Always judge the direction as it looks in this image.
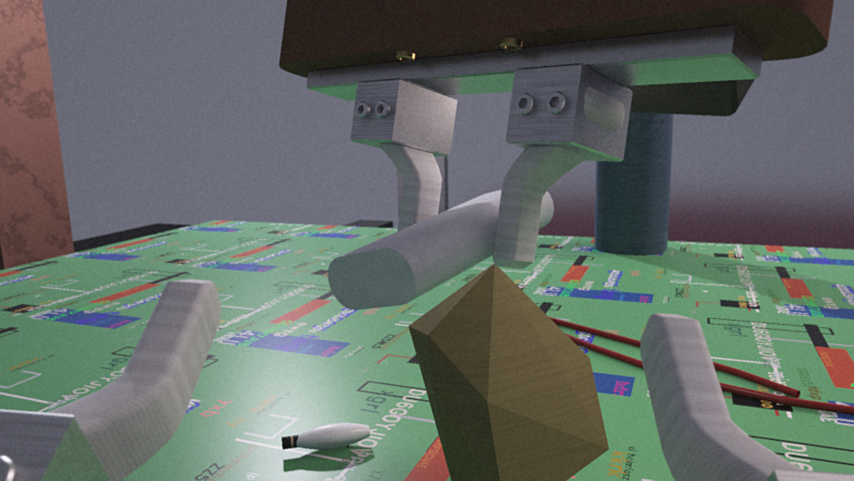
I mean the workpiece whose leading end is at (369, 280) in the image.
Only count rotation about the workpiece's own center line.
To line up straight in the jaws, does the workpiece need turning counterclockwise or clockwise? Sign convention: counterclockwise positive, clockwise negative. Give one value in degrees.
-13.6
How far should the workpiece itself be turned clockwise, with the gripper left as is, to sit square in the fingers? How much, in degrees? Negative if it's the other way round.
13.6
